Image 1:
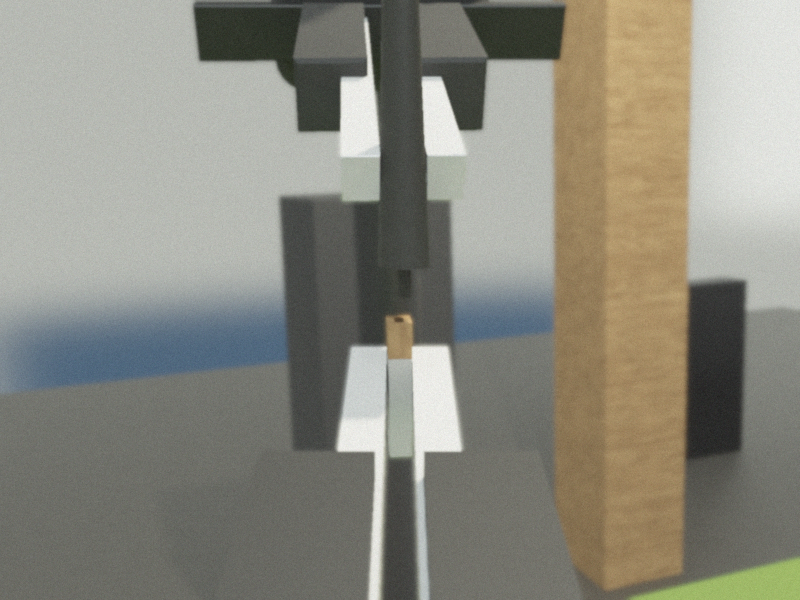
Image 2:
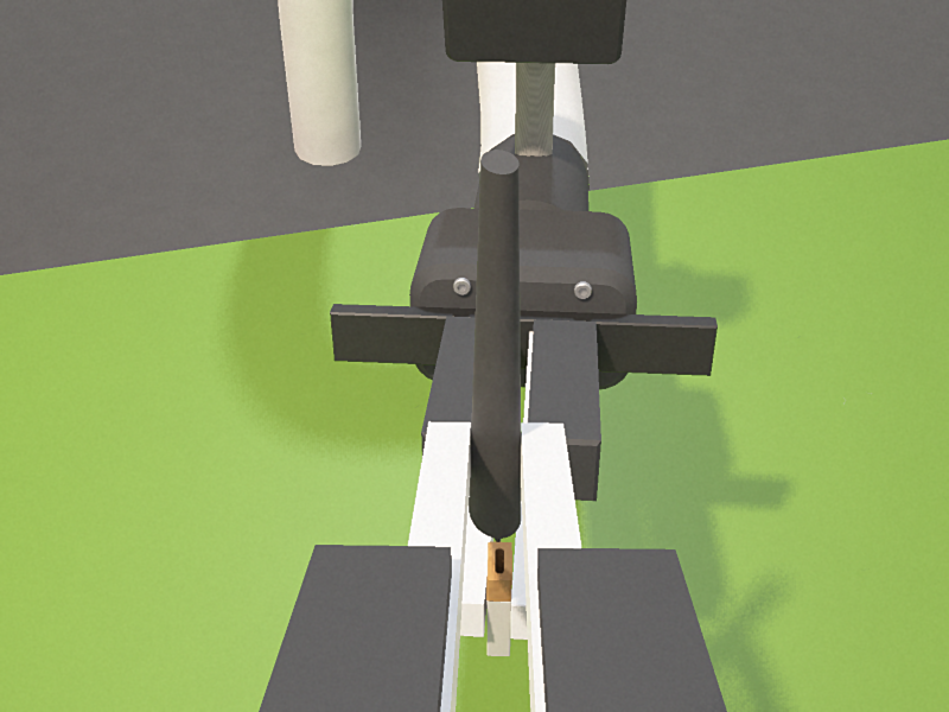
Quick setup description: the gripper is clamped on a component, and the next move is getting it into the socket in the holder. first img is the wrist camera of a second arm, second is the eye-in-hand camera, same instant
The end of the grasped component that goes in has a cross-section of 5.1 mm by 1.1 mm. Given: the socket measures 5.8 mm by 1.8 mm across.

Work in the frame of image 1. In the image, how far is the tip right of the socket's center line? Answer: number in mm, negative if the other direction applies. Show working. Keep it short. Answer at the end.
Tip at (404, 296), socket at (398, 319)
Gap along the axis ≈ 5.0 mm
Pushed straight in, it lands at (404, 322)
Its miss has a component of 6.0 px right
Scale that way ≈ 5.09 px/mm
Offset = 6.0 / 5.09 = 1.2 mm
Answer: 1.2
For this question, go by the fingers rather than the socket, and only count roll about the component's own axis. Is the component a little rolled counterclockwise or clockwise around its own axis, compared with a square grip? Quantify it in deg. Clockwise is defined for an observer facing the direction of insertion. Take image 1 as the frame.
Counterclockwise, 20°
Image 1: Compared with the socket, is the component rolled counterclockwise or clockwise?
Counterclockwise
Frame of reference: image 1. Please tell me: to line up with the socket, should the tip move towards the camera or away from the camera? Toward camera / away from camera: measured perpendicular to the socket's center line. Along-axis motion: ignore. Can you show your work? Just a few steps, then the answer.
Image 1: tip at (404, 296), socket at (398, 319)
Image 2: tip at (494, 532), socket at (499, 560)
Let g be the gap along the axis, d the offset away from image 1's camera, and s the offset to the right in image 1
s ≈ 1.2 mm
In image 1 it looks 4.4 mm out along the axis: 0.98 g + 0.18 d = 4.4
In image 2 it looks 5.2 mm out along the axis: 0.58 g - 0.81 d + 0.04 s = 5.2
Solving: g = 5.0 mm, d = -2.8 mm
Answer: Away
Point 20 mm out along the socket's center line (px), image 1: (397, 218)
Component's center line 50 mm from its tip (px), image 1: (400, 29)
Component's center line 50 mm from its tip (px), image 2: (497, 334)
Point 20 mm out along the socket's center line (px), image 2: (500, 493)
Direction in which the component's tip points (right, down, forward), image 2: [0.01, 0.74, 0.68]
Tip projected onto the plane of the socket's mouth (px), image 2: (494, 548)
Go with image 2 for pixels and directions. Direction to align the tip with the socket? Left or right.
Right
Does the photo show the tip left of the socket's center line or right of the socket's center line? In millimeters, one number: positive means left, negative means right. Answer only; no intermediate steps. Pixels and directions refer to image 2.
1.0
